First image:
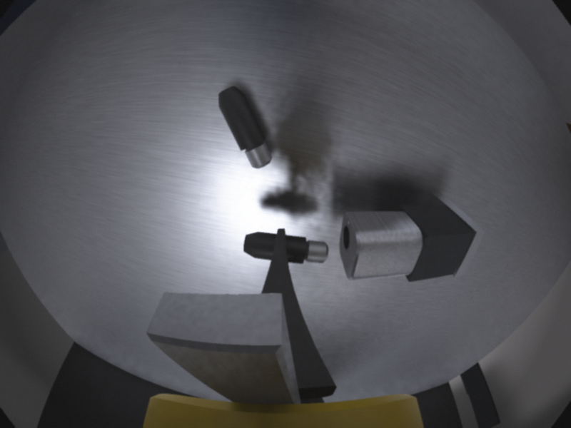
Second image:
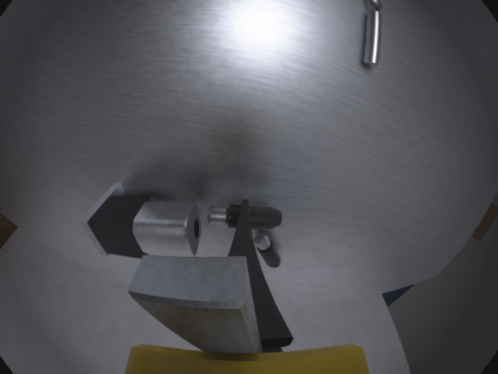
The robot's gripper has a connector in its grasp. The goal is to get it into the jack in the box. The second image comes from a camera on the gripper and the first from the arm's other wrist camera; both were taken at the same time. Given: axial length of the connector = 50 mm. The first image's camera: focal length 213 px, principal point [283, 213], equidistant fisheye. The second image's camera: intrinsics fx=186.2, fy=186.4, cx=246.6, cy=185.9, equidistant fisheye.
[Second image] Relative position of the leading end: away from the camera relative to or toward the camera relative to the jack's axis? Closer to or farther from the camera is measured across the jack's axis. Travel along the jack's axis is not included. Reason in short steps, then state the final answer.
The second image: leading end at [208, 214], jack at [196, 228]
The first image: leading end at [326, 252], jack at [346, 237]
Let g be the gap along the axis, d the offset away from the second image's camera, and s the offset downward in the second image
s ≈ -10.0 mm
In the second image it looks 8.0 mm out along the axis: 0.96 g + 0.27 d + 0.01 s = 8.0
In the first image it looks 9.1 mm across the axis (down is positive): -0.98 d - 0.21 s = 9.1
Solving: g = 10.4 mm, d = -7.1 mm
Answer: Toward

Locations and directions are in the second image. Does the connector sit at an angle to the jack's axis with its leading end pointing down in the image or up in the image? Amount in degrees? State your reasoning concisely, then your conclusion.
Leading end at [208, 214]
30 mm back along its center line: [252, 217]
If it were straight, that would be at [252, 213]
The difference has a component of 3.4 px down in the image
At about 1.47 px/mm, that's 3.4 / 1.47 = 2.3 mm
Its rear end leans asin(2.3 / 30) = 4° that way, so its leading end points up in the image
Answer: 4° up

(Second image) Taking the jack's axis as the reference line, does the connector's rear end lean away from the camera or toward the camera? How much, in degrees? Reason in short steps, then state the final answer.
If it were straight, the connector would be seen about 78° from end-on
It's seen about 84° from end-on
Its rear end leans 84 - 78 = 6° away from the camera, so its leading end points toward the camera
Answer: 6° away
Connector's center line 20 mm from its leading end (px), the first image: [294, 249]
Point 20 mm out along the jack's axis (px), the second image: [223, 228]
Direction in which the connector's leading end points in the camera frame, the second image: [-0.99, -0.07, -0.10]
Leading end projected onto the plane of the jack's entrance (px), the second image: [193, 214]
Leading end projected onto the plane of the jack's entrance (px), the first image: [342, 252]

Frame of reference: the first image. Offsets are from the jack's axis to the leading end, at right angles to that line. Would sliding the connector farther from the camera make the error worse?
Yes

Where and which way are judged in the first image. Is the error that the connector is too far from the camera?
Yes

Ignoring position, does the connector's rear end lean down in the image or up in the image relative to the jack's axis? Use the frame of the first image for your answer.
Up

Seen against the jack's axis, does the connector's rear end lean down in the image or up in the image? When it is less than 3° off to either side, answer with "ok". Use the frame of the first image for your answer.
Up
